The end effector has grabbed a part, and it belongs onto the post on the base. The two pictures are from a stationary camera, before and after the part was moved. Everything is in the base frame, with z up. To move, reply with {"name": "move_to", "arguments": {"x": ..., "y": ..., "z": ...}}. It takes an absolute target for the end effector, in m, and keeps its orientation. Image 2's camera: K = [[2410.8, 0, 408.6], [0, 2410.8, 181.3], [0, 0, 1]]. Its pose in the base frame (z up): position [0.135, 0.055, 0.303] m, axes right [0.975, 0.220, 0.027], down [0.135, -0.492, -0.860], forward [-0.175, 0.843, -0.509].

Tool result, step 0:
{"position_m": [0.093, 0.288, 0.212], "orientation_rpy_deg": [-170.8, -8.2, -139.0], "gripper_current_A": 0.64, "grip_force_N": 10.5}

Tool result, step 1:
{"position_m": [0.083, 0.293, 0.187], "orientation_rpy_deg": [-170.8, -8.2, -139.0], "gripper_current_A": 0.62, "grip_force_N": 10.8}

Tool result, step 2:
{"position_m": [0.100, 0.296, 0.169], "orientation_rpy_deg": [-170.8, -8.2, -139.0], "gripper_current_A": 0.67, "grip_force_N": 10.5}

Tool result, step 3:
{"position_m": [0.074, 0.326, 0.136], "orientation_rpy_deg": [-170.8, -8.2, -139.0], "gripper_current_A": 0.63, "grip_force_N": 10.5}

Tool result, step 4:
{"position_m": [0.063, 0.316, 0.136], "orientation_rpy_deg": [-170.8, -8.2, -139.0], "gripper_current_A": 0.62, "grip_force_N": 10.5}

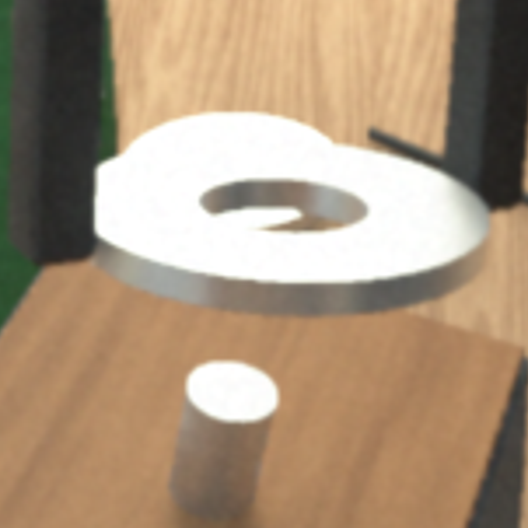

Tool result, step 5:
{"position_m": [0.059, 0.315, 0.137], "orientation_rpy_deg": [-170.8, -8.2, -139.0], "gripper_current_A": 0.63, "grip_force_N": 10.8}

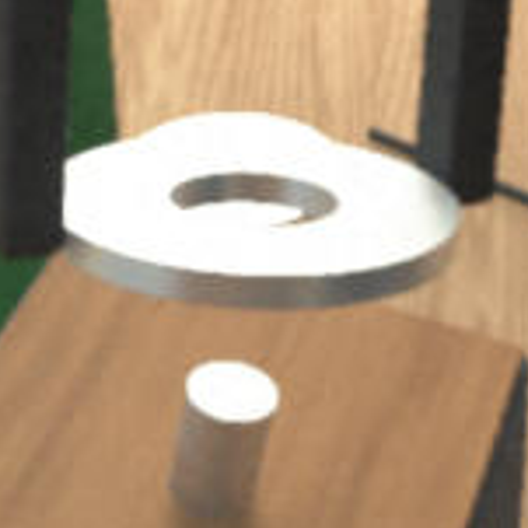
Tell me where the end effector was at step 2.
[0.100, 0.296, 0.169]
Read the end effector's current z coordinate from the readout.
0.137 m
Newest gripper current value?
0.63 A
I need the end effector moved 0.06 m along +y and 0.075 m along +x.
{"name": "move_to", "arguments": {"x": 0.134, "y": 0.375, "z": 0.137}}
